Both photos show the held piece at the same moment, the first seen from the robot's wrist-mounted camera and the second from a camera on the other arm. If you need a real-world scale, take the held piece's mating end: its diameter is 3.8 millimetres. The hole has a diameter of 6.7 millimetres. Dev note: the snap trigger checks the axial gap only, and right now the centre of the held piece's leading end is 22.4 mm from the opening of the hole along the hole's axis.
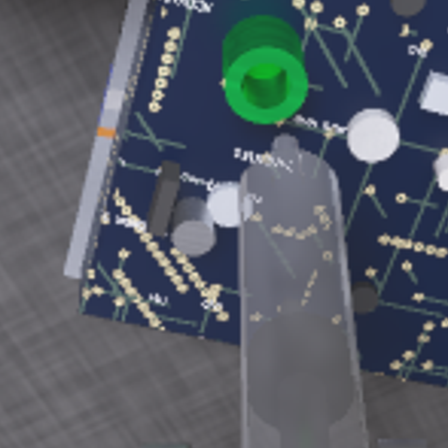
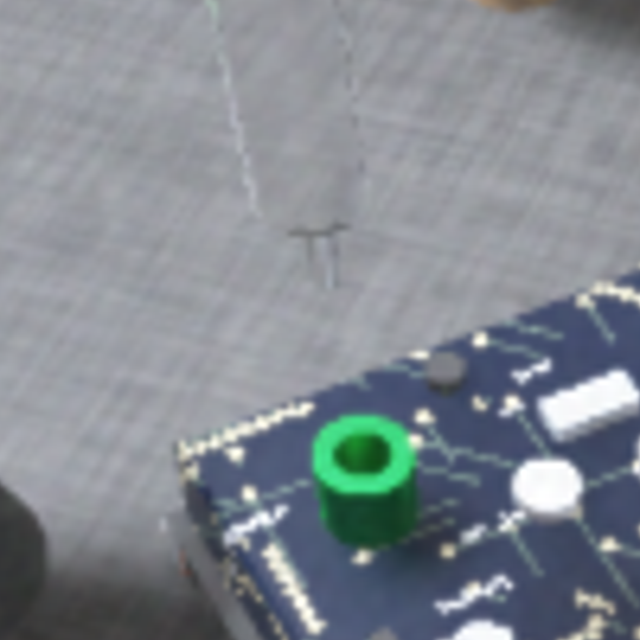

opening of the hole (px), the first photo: (266, 86)
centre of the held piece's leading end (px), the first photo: (285, 145)
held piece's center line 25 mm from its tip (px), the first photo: (292, 257)
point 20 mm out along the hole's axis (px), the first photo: (275, 162)
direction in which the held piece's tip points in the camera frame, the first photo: [-0.04, -0.68, 0.73]
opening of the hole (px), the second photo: (363, 454)
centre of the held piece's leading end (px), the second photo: (326, 279)
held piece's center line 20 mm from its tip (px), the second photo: (298, 126)
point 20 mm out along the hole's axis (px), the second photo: (346, 322)
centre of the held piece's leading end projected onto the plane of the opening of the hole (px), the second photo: (346, 430)
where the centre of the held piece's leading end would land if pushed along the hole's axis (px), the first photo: (274, 59)
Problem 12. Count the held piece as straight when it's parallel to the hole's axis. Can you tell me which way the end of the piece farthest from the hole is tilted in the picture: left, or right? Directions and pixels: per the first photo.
Left
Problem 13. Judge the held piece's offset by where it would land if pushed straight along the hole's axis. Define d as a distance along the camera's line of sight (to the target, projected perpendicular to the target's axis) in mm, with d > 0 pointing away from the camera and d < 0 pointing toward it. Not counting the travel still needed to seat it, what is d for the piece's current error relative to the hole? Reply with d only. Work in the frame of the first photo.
-3.7
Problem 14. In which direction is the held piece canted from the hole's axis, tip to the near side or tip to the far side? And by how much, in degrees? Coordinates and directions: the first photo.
1° to the far side
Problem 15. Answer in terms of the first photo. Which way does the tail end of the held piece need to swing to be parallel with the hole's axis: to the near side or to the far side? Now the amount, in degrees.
1° to the far side
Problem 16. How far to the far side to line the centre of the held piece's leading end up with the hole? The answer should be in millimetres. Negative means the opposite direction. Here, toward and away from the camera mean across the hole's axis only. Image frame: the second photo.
-3.7
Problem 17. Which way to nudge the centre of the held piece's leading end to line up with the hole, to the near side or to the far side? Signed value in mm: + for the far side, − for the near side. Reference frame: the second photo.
-3.7
